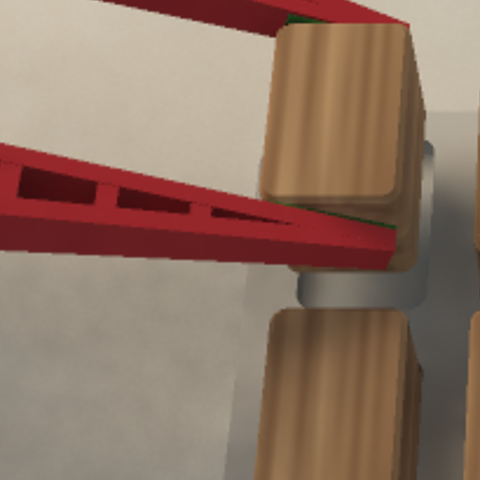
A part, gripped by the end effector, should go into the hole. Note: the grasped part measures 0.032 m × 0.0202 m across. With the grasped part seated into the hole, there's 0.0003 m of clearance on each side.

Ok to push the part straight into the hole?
Yes. It's lined up and straight, so guide it straight in.
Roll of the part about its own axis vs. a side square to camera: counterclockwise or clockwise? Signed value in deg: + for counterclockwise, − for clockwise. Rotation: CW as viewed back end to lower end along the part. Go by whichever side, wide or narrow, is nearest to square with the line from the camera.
-16.6
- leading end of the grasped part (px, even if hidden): x=358, y=187
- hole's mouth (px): x=367, y=221
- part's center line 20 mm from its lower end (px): x=337, y=112
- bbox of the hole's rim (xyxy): [294, 138, 435, 309]
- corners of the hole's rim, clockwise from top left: x=311, y=138, x=435, y=138, x=426, y=309, x=294, y=309
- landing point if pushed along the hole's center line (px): x=367, y=221
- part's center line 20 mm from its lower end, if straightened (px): x=337, y=112
